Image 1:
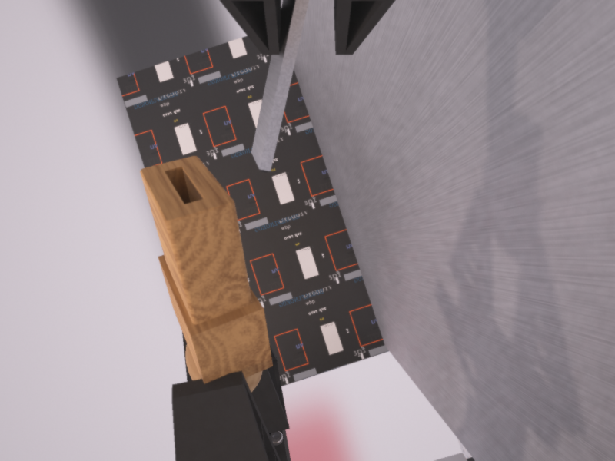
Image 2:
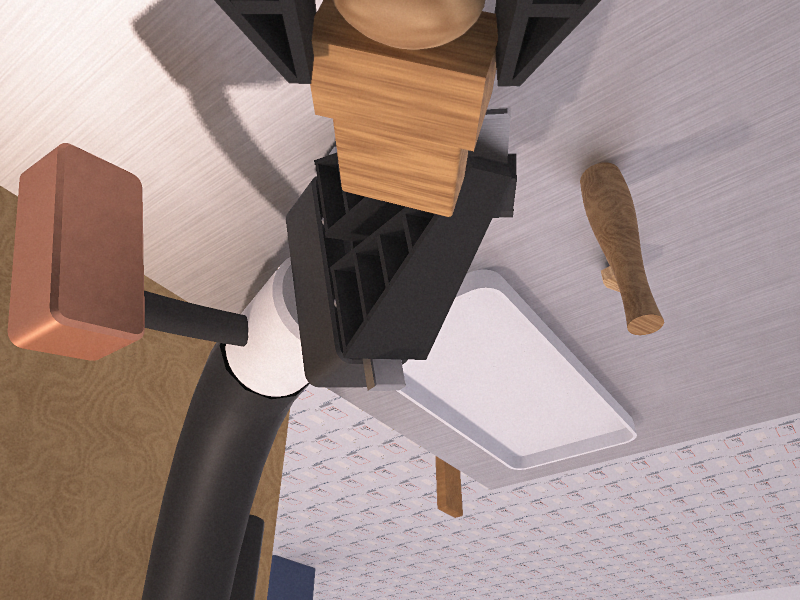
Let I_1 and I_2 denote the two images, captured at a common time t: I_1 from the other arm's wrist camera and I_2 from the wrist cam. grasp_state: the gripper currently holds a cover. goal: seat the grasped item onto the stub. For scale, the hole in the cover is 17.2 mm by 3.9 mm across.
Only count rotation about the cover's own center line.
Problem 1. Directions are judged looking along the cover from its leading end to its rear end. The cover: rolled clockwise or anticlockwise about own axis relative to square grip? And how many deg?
16° anticlockwise
